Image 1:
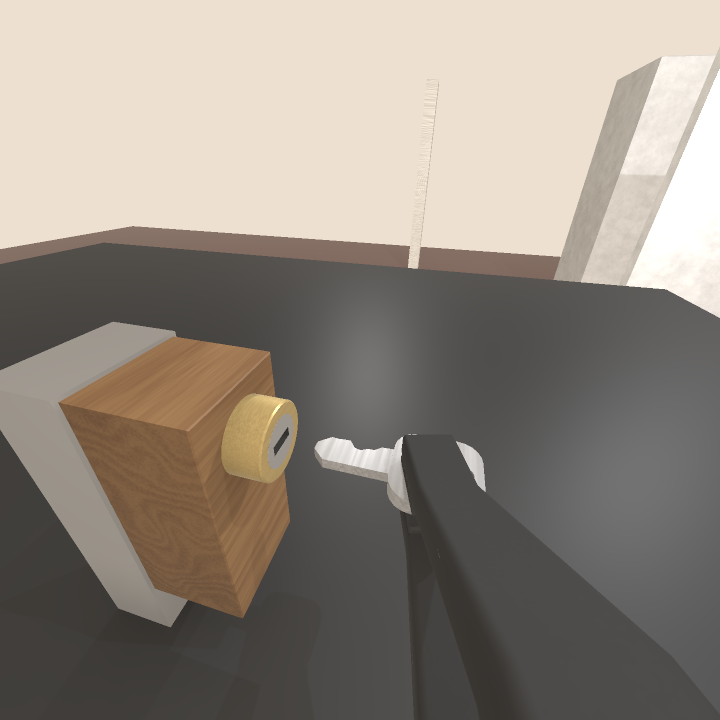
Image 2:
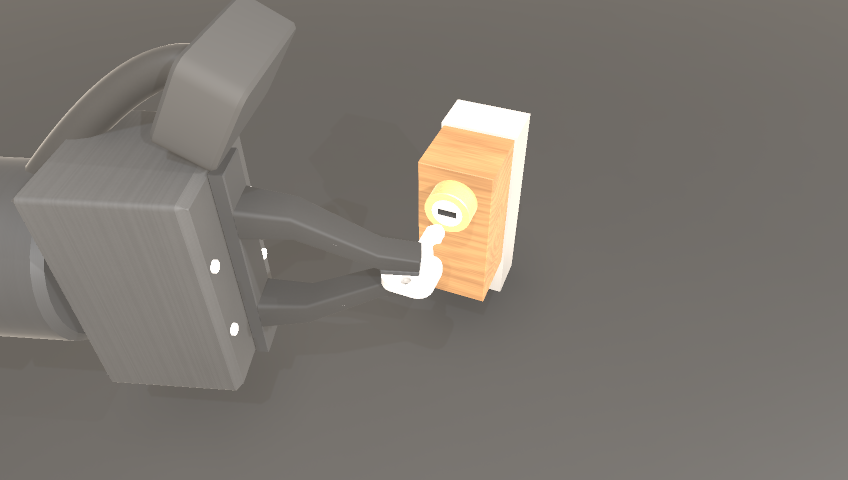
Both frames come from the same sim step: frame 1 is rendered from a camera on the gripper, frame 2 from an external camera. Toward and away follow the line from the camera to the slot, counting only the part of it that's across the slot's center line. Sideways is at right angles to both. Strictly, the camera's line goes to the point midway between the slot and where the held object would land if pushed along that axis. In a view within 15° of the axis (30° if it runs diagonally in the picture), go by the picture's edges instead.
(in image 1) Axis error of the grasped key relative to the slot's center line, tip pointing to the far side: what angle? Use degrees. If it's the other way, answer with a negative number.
0
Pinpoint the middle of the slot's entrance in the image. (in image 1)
(281, 440)
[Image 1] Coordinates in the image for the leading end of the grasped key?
(316, 448)
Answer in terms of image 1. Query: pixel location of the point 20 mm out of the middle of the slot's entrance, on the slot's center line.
(357, 457)
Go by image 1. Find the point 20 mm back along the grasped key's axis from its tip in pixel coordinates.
(396, 466)
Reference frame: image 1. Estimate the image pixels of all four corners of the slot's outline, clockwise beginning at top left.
(288, 425), (288, 434), (274, 456), (273, 447)
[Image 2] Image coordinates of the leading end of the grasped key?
(438, 227)
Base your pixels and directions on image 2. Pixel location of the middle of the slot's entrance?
(446, 213)
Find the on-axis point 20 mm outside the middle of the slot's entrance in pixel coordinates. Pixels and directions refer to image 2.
(429, 242)
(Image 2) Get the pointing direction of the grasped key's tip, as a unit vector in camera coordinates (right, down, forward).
[0.37, -0.62, 0.69]
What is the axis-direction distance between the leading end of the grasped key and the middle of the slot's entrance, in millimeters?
9.4
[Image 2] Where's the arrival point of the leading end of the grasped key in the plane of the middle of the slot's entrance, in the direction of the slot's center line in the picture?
(446, 213)
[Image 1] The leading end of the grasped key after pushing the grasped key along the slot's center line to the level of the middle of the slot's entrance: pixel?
(281, 441)
